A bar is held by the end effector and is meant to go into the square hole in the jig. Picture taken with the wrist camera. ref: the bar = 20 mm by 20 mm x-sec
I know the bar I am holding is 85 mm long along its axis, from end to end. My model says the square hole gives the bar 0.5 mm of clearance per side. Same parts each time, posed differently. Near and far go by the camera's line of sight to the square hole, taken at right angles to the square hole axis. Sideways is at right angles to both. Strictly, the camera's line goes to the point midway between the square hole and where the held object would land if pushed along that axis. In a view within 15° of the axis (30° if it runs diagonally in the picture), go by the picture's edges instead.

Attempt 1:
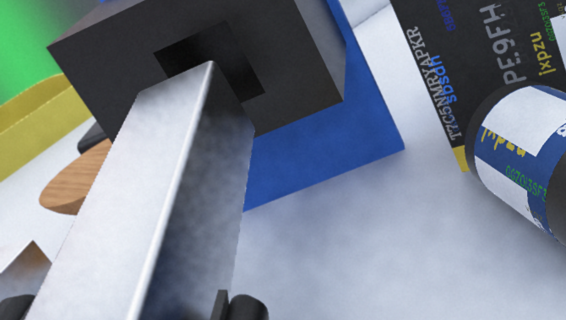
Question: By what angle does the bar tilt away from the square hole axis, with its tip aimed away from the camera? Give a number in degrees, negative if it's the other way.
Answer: -1

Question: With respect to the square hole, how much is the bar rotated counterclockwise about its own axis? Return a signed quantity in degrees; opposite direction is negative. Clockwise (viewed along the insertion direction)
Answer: -1

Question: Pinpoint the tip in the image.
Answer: [197, 113]

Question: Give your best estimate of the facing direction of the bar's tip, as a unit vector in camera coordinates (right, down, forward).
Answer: [-0.06, -0.53, 0.85]

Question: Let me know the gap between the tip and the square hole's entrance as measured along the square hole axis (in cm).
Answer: 2.13

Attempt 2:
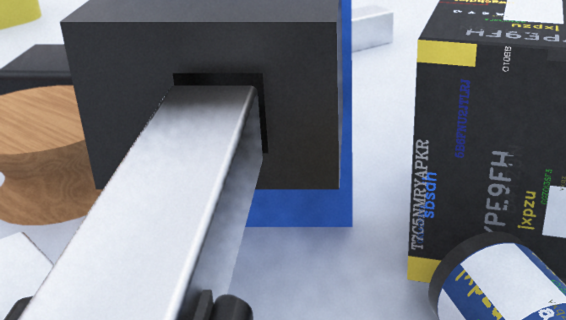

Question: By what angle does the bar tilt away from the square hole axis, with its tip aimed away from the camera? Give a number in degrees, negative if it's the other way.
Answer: 0

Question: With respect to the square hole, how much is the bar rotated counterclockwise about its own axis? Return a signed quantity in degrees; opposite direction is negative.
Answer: 0

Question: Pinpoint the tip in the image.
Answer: [216, 126]

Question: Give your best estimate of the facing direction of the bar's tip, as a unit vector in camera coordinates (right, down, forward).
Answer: [0.00, -0.49, 0.87]

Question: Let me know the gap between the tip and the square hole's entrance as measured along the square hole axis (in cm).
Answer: 0.67

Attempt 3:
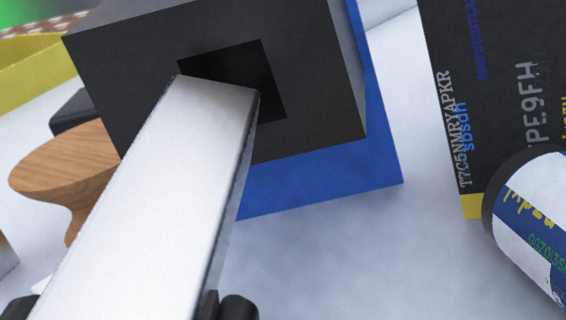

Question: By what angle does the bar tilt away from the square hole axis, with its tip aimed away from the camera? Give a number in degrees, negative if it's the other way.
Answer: 0

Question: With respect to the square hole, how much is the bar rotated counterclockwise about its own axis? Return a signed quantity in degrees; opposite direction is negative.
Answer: -27

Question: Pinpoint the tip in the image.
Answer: [212, 121]

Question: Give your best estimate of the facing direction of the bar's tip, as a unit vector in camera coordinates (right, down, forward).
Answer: [-0.01, -0.50, 0.86]

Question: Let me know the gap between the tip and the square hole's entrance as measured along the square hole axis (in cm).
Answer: 1.04
